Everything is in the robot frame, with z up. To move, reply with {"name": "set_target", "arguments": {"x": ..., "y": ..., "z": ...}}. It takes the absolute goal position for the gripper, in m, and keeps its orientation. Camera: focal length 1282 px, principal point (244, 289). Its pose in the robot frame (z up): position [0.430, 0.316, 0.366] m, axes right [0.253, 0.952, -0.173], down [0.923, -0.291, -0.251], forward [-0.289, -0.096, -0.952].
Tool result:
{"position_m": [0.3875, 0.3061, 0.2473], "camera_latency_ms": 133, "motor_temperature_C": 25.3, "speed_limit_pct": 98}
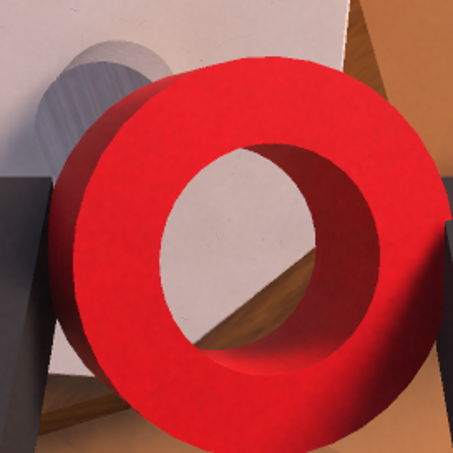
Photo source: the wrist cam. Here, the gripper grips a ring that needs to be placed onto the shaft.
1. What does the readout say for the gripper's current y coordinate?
0.3061 m
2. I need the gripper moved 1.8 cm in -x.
{"name": "set_target", "arguments": {"x": 0.3695, "y": 0.3061, "z": 0.2473}}
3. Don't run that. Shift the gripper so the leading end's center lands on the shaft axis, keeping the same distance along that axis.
{"name": "set_target", "arguments": {"x": 0.3830, "y": 0.2892, "z": 0.2503}}
